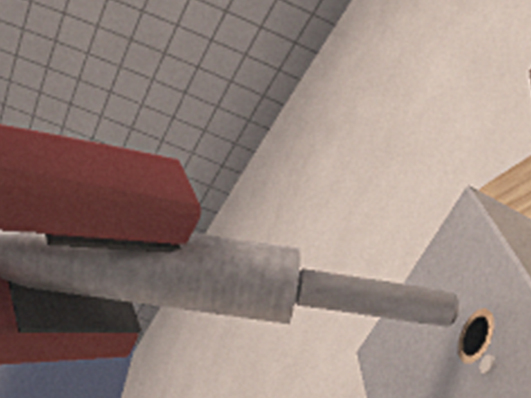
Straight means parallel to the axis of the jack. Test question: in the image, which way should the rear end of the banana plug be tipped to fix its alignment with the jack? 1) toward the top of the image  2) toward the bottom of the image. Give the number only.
1
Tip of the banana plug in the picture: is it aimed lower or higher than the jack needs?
higher
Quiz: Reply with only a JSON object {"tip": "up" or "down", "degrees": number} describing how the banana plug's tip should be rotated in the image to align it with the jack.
{"tip": "down", "degrees": 14}
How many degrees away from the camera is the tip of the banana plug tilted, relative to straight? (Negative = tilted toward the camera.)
-12°
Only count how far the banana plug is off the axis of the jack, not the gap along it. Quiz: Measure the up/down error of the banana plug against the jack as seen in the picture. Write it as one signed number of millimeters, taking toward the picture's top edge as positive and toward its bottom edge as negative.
+1.6 mm
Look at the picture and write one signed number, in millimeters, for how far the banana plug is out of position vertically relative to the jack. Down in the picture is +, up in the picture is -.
-1.6 mm
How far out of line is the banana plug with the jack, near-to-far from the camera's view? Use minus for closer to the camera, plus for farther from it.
+3.2 mm
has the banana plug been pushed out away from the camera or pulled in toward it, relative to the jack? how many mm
pushed out away from the camera, 3.2 mm
